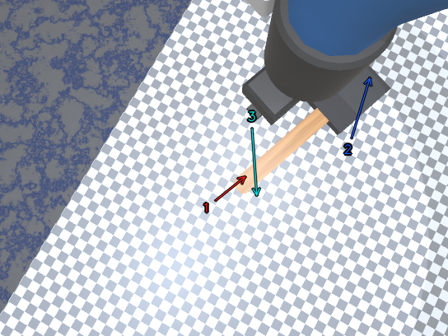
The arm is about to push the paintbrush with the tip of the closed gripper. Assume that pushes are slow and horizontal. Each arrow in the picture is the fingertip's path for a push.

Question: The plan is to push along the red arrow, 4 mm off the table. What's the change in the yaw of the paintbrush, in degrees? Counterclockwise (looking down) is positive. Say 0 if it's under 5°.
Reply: 0

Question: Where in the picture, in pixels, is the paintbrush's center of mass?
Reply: (321, 115)

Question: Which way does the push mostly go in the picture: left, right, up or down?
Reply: right

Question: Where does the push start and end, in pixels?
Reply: From (215, 200) to (245, 176)
